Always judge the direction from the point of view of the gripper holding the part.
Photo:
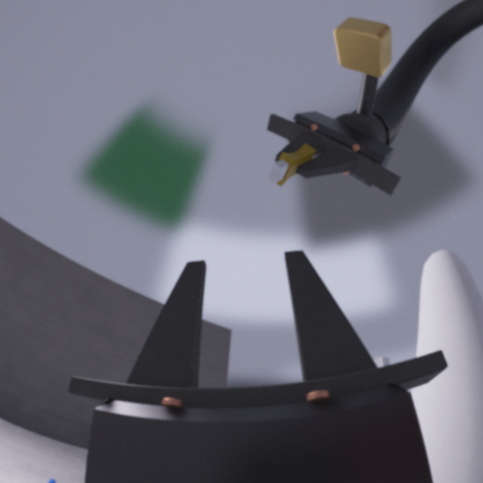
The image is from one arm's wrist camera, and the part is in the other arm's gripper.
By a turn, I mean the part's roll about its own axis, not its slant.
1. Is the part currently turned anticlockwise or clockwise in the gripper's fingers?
Anticlockwise
